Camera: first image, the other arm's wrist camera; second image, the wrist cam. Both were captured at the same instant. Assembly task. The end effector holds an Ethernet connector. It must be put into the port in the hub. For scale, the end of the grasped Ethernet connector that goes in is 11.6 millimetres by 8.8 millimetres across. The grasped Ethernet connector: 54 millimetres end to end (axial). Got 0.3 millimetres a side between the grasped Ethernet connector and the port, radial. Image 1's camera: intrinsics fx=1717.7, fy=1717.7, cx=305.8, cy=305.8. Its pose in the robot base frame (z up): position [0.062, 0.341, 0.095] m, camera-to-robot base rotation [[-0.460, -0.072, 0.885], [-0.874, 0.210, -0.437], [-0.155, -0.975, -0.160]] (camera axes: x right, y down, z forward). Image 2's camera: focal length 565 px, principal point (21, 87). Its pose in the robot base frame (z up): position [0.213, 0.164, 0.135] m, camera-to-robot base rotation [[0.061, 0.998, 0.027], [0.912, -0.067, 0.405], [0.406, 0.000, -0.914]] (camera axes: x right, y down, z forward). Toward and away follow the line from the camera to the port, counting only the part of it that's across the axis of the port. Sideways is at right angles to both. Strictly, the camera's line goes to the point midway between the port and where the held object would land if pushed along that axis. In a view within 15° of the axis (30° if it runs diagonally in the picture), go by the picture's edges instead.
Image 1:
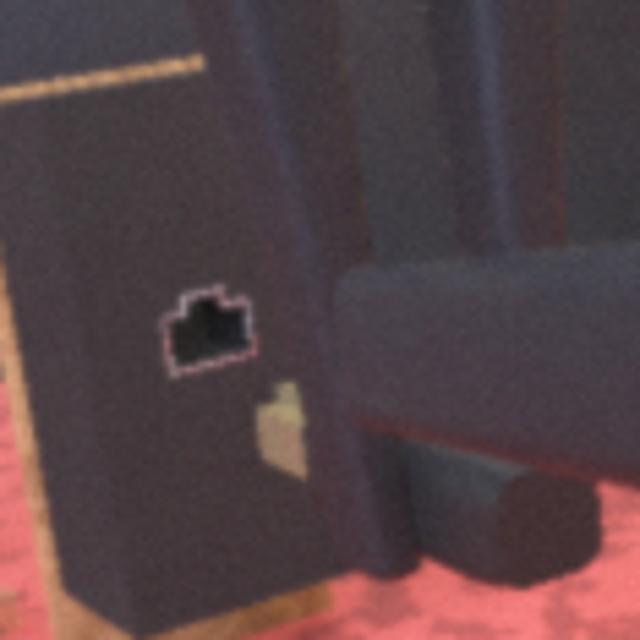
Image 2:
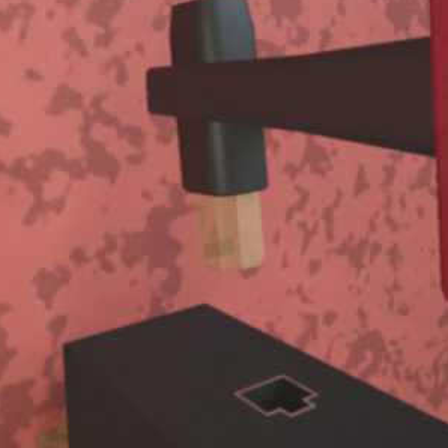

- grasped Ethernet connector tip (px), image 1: (298, 422)
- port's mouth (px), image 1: (208, 336)
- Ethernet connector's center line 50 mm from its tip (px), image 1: (525, 514)
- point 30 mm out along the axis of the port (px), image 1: (308, 357)
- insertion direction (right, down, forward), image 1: [-0.46, -0.07, 0.89]
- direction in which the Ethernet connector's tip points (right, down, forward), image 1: [-0.46, -0.13, 0.88]
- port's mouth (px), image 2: (275, 394)
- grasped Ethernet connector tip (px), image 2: (231, 262)
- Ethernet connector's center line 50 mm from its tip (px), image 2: (209, 22)
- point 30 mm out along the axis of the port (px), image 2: (267, 240)
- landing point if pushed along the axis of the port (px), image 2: (237, 372)
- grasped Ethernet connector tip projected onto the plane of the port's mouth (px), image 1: (222, 400)
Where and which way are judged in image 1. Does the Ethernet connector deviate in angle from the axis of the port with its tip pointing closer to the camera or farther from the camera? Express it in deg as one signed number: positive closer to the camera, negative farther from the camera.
1
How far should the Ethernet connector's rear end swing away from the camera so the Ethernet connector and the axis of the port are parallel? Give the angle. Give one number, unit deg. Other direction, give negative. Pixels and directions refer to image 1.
-1
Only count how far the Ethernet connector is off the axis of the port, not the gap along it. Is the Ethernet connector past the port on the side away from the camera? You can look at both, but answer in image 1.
Yes
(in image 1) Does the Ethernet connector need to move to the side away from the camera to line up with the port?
No
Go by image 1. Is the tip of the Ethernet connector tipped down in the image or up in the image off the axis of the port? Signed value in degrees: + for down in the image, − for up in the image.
-3
